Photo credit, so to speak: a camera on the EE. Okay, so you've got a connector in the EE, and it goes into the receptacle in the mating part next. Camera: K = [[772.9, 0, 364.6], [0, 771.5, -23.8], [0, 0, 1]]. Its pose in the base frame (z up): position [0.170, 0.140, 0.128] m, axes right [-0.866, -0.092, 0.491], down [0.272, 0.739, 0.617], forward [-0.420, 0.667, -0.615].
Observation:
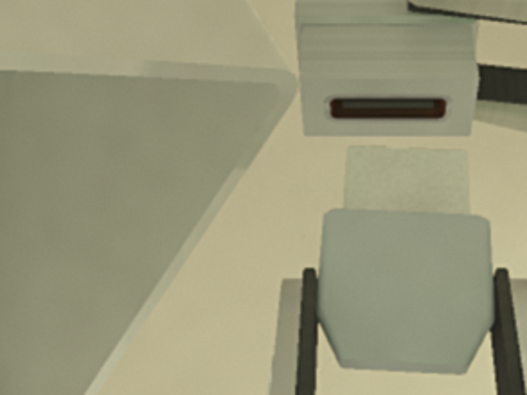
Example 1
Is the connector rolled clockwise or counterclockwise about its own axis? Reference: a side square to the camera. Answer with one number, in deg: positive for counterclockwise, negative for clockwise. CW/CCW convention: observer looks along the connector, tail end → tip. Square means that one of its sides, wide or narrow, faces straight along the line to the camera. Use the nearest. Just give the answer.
-2
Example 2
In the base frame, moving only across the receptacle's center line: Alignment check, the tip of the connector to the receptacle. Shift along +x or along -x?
+x
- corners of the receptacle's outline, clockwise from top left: (329, 97), (447, 97), (445, 119), (330, 119)
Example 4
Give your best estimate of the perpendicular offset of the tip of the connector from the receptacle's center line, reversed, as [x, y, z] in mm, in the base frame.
[2.5, -0.1, -1.4]
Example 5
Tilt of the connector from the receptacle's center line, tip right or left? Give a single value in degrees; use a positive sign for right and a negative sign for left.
3
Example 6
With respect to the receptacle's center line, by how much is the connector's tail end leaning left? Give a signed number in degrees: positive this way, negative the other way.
3
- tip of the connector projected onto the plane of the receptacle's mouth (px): (404, 109)
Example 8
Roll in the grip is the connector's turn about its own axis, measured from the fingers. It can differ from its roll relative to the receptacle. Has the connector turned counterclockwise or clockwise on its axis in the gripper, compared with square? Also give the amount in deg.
0 degrees
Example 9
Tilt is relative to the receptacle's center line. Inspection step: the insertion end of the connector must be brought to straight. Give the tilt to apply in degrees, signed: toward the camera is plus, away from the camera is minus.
-10°
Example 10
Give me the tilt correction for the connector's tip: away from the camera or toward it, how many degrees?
Away from the camera, 10°
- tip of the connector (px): (406, 154)
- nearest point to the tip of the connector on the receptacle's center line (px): (389, 153)
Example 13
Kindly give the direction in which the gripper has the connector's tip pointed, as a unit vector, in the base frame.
[-0.51, -0.19, -0.84]
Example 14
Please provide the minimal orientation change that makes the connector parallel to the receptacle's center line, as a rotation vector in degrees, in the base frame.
[9, -2, -5]
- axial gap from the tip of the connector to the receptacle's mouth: 8.8 mm
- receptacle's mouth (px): (387, 108)
